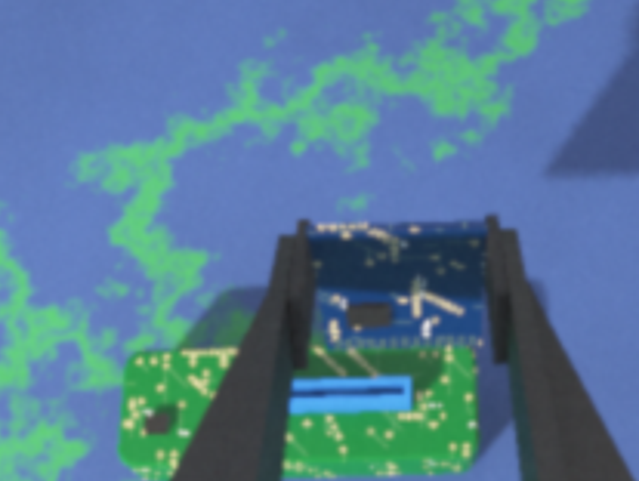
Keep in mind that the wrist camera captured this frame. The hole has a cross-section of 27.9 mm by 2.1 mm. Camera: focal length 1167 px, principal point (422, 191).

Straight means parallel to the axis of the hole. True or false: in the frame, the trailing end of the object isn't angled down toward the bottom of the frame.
True
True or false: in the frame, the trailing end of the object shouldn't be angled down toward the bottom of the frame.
False
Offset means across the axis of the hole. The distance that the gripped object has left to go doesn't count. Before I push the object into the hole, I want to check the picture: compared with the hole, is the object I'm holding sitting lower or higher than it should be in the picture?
higher
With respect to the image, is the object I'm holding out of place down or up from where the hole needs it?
up
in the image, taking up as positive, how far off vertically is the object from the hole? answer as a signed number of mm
+3 mm
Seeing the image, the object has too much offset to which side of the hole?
The right
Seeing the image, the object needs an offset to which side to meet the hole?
The left
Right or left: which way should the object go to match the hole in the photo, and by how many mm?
Left, 14 mm
